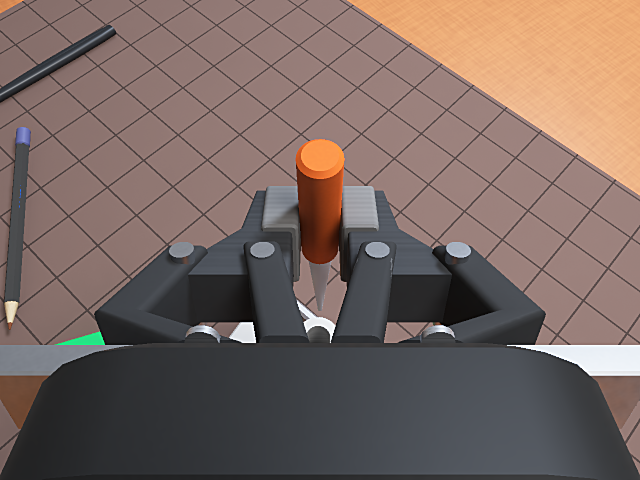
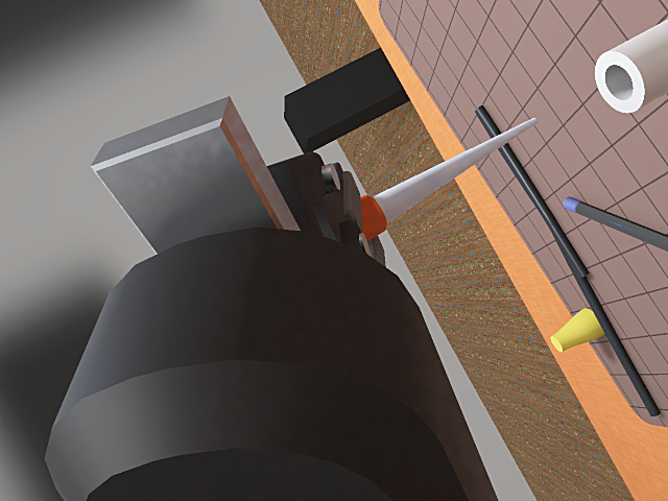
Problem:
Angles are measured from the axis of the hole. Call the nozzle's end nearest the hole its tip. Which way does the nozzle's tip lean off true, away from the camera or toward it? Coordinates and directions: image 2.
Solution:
Toward
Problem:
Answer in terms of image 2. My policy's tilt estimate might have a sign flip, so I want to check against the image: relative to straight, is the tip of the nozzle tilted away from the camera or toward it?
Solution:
The tip is tilted toward the camera.
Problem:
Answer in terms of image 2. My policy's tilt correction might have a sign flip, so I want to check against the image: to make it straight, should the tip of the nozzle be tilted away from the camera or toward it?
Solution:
The tip should be tilted away from the camera.
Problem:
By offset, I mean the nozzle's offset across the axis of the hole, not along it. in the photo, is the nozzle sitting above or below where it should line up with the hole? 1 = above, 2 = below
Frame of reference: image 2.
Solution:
1
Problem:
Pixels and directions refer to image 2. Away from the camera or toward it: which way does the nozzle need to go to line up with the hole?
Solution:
toward
